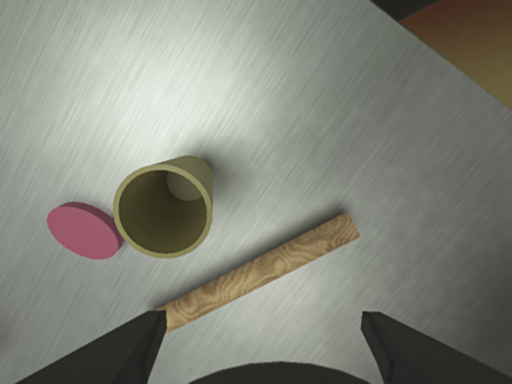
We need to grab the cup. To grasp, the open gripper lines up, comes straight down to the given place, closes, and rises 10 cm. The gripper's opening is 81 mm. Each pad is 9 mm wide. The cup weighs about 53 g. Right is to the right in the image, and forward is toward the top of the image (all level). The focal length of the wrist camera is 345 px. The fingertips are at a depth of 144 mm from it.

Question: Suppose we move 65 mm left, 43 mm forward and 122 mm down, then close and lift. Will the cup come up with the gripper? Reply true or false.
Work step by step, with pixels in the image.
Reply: Open fingertips: (112, 163) and (225, 164)
Their height above the table: 59 mm
Way in: clear.
The fingers overlap it by 36 mm from their tips.
Width at the pads: 53 mm
Once gripped, the pads press on it about 20° from head-on.
Weight: about 53 g
Center of mass: (178, 193), 25 mm horizontally from the middle of where it's gripped
The pads can hold that.
Answer: true
